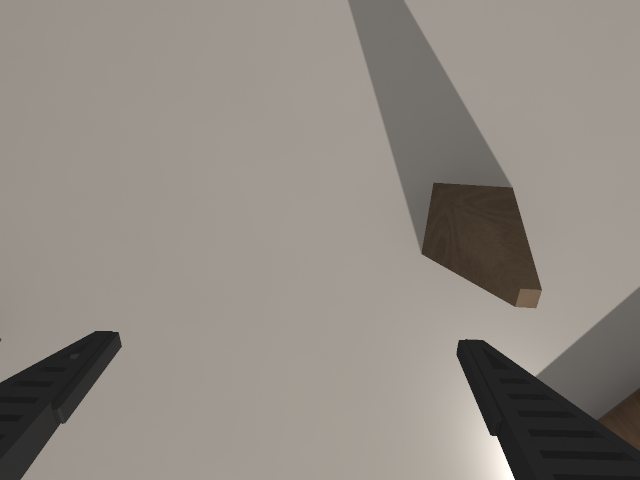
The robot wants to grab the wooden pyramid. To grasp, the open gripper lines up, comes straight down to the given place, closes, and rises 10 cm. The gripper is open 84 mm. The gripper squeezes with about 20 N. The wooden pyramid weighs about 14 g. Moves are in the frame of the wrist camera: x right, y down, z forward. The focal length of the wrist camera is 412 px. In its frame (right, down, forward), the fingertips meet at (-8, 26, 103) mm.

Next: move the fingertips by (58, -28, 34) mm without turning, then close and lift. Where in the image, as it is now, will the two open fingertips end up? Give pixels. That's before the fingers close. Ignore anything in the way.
(342, 230) and (597, 234)

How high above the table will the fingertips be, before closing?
30 mm

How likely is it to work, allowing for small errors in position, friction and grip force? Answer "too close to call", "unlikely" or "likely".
likely

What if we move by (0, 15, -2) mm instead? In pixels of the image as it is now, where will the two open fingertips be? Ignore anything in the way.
(118, 400) and (459, 409)

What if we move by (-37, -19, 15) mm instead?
(17, 259) and (308, 264)

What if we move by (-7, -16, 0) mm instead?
(91, 274) and (426, 280)

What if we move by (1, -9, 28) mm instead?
(166, 288) and (430, 294)

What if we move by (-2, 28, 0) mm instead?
(111, 448) and (447, 458)

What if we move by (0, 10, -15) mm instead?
(87, 404) and (480, 415)

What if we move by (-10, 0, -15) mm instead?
(43, 352) and (434, 362)
